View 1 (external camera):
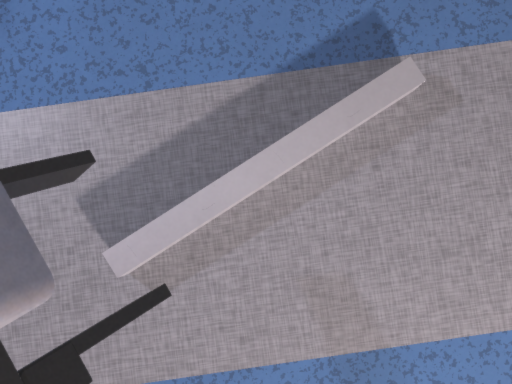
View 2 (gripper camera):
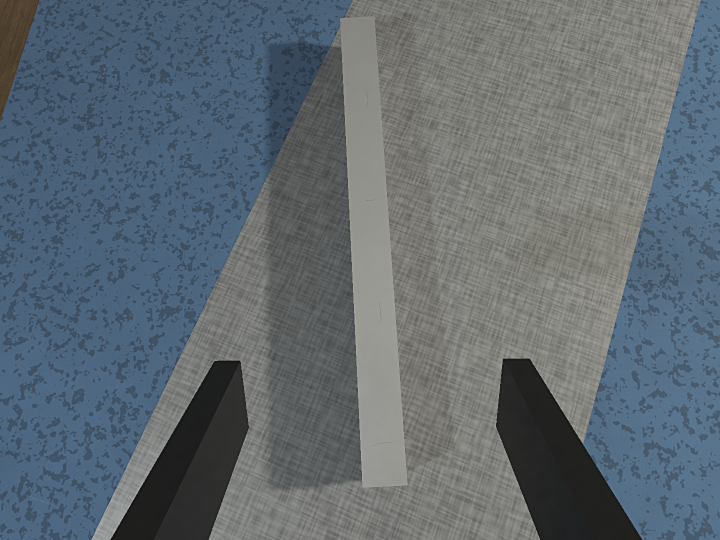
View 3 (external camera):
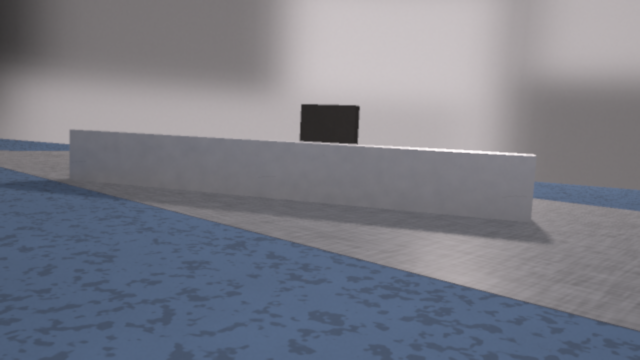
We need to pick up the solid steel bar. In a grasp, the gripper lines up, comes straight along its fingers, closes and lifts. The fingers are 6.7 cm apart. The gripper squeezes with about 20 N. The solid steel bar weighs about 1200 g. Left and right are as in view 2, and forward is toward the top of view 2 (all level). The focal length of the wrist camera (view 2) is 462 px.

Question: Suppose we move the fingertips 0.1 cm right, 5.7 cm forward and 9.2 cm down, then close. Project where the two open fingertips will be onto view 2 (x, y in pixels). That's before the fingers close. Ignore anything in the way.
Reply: [304, 271] and [441, 269]

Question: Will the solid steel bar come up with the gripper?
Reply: No.
